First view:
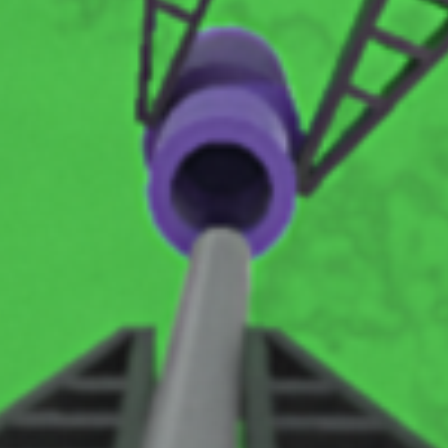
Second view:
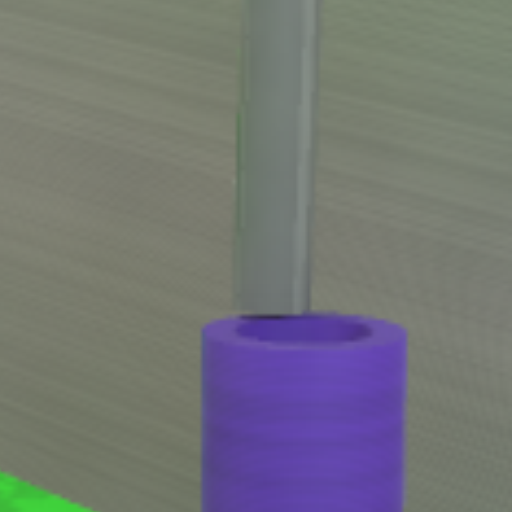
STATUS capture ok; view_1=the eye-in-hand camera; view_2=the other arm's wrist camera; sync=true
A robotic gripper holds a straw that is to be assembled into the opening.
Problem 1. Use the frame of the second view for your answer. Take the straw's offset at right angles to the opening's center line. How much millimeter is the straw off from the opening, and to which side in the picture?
3 mm to the left
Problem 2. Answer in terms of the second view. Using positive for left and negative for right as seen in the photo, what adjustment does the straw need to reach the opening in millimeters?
-3 mm
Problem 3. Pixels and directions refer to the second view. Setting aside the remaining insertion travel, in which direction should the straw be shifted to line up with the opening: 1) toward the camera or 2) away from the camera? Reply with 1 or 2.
1
